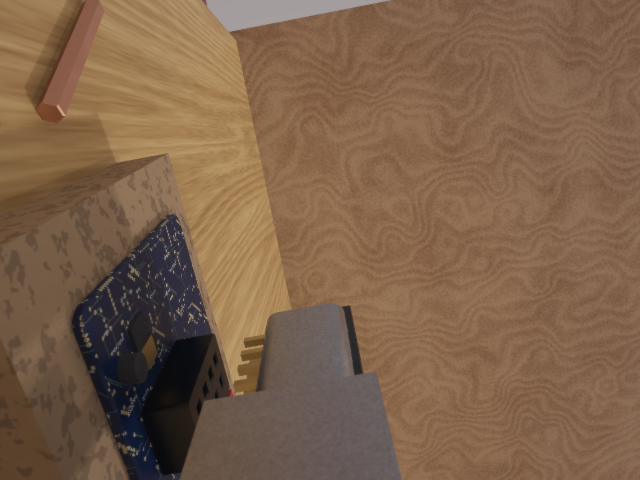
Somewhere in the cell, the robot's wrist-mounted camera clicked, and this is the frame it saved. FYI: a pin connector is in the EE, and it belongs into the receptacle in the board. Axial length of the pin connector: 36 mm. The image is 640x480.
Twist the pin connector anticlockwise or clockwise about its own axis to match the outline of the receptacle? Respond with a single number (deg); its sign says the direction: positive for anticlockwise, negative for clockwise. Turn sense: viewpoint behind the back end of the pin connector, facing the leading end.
0
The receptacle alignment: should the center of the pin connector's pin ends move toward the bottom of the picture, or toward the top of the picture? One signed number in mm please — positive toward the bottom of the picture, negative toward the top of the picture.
4.2
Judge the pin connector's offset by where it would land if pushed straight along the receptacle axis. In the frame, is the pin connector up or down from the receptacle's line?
It's up from the line in the frame.
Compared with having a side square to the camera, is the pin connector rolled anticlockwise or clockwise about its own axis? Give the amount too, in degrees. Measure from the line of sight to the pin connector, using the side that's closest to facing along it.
anticlockwise, 32 deg
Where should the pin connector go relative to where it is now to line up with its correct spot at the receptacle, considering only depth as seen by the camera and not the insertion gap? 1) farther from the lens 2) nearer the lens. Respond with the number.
2
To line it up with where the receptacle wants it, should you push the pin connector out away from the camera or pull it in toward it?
Pull in
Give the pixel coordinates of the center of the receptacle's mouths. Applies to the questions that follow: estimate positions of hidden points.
(211, 394)
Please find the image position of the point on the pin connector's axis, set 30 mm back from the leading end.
(338, 357)
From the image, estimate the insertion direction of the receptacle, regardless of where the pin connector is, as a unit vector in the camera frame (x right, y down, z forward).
[-0.98, 0.18, 0.03]
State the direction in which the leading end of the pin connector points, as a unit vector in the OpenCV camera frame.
[-0.98, 0.18, 0.03]
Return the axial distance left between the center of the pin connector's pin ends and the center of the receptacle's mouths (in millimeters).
8.5 mm
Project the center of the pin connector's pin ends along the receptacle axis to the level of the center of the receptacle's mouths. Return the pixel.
(216, 378)
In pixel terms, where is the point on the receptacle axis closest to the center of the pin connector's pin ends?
(240, 389)
